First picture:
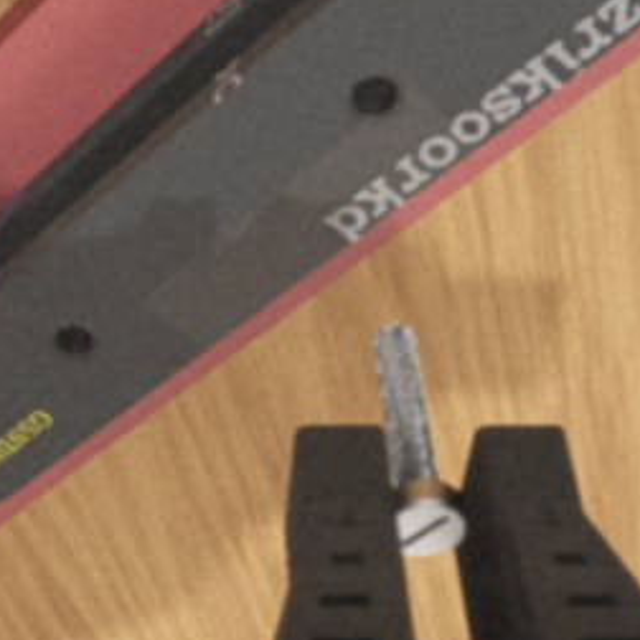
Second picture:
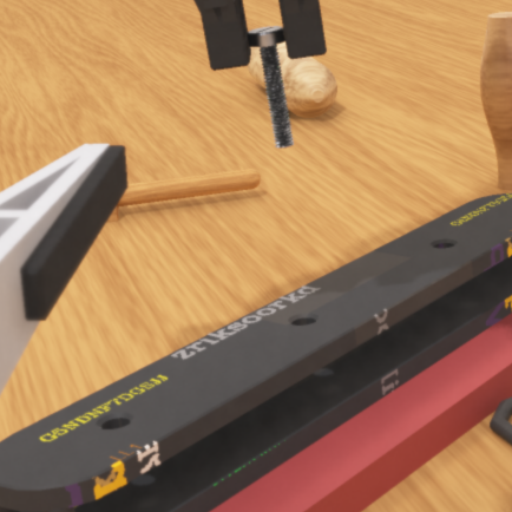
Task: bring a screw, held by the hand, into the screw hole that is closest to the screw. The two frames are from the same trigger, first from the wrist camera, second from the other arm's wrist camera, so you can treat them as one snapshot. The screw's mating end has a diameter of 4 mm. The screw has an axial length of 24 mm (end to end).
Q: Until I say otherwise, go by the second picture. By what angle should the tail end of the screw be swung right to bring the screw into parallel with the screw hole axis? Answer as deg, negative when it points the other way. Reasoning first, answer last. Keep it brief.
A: Tip at (284, 145)
20 mm back along its center line: (268, 50)
If it were straight, that would be at (273, 49)
The difference has a component of 5.2 px left
At about 4.99 px/mm, that's 5.2 / 4.99 = 1.0 mm
Its tail end leans asin(1.0 / 20) = 3° that way, so its tip points right
Answer: 3

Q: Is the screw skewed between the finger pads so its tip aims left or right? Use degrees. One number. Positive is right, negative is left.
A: 0

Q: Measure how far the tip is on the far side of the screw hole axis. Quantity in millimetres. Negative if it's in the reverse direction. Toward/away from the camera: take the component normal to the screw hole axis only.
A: 0.1
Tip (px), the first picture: (393, 336)
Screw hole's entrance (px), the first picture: (374, 100)
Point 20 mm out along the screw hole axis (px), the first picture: (384, 212)
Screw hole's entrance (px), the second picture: (303, 319)
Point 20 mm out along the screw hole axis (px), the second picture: (293, 231)
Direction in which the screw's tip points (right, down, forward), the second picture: [0.12, 0.94, 0.32]
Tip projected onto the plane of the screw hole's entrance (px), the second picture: (304, 319)
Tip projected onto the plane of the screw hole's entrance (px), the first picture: (373, 101)

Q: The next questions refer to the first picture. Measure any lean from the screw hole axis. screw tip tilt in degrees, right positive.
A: -3

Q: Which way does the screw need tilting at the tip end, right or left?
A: Right
